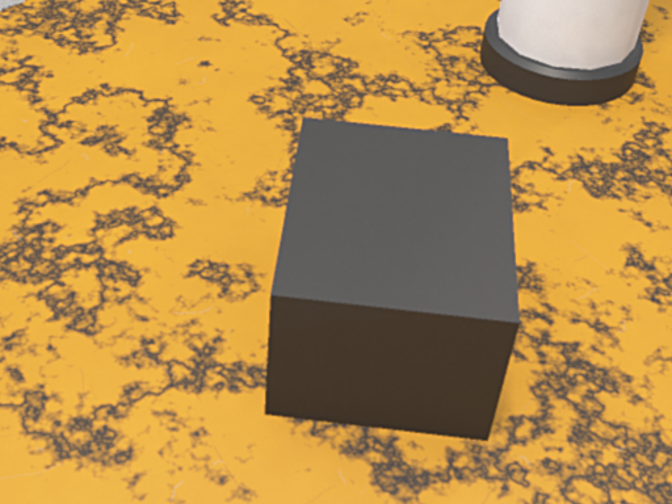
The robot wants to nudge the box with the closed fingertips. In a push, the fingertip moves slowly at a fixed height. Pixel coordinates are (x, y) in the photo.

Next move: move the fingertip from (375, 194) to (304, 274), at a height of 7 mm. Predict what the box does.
It slides, and turns counterclockwise by about 25° (seen from above).
